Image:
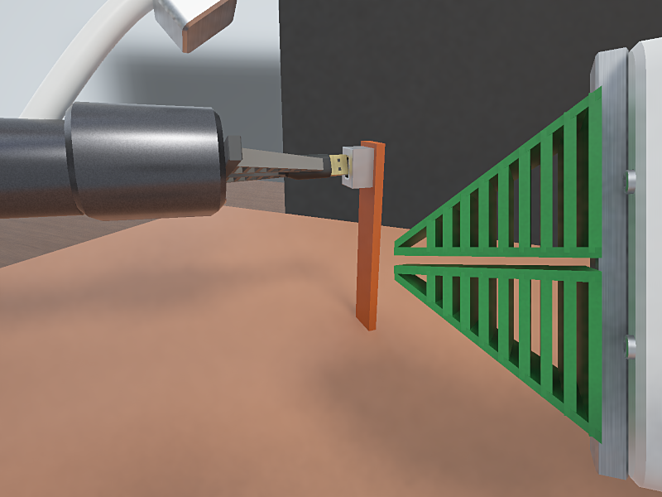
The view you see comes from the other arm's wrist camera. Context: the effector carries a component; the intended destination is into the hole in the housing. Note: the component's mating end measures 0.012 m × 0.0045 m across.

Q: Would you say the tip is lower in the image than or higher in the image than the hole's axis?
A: higher
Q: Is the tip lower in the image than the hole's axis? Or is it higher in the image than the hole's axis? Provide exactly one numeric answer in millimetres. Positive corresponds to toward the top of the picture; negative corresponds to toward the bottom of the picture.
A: 1.6
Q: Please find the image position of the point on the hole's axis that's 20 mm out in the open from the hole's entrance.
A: [316, 169]
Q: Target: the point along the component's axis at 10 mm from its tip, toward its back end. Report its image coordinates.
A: [331, 165]
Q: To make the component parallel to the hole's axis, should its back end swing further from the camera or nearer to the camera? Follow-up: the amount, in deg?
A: further, 3°
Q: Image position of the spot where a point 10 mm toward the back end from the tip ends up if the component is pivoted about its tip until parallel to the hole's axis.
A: [330, 165]
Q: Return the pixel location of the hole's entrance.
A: [347, 167]
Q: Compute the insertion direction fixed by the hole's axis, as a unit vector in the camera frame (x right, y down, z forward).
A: [0.93, -0.12, 0.35]
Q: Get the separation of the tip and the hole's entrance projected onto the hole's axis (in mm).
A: 0.3 mm
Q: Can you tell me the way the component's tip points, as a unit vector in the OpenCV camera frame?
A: [0.91, -0.13, 0.39]
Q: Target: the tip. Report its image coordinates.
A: [346, 164]
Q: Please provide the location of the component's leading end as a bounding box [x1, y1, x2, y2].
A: [343, 154, 348, 175]
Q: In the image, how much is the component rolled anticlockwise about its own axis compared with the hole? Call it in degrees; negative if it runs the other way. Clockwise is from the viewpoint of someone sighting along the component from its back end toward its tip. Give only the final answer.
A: 17
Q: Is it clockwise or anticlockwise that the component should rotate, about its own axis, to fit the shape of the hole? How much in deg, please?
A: clockwise, 17°
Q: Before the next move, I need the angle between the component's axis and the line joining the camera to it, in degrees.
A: 64°
